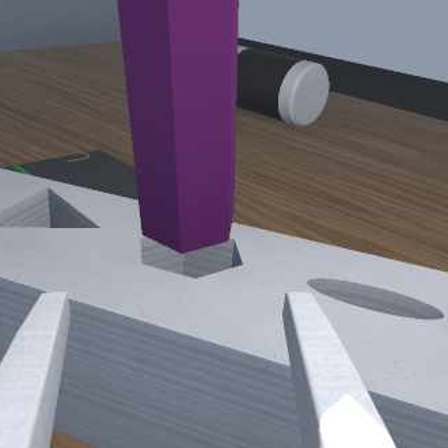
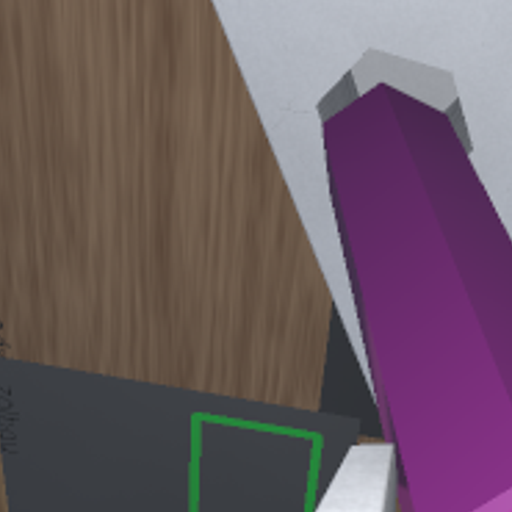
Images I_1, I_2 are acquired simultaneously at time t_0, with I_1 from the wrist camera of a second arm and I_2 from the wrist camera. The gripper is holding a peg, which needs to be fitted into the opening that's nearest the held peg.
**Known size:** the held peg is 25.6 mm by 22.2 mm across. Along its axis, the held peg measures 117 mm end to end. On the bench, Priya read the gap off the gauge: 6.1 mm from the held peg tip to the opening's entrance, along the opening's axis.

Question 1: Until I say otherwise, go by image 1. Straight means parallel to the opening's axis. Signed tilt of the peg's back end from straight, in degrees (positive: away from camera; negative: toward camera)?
-12°
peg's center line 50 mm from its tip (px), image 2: (430, 274)
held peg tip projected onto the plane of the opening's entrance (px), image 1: (187, 247)
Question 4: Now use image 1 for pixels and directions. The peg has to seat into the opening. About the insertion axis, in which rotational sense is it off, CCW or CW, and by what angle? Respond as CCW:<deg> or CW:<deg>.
CW:13
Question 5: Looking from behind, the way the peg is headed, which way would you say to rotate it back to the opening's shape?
Counterclockwise.
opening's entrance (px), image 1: (190, 251)
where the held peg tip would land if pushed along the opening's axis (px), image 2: (389, 137)
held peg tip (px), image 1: (188, 226)
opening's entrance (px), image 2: (395, 128)
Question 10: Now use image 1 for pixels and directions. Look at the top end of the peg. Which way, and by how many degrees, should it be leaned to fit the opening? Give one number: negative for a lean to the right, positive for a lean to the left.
-5°
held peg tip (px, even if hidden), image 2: (386, 151)
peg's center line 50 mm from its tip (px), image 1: (181, 26)
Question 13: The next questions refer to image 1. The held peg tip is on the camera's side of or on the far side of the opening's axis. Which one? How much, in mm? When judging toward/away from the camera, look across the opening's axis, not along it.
far side, 2 mm
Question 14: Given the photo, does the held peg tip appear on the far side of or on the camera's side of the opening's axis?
far side
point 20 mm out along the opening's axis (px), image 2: (386, 176)
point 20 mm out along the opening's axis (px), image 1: (194, 177)
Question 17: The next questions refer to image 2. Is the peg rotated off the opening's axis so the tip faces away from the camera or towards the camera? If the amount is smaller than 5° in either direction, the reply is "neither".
away
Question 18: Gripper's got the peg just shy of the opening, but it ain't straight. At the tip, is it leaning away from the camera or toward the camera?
Away
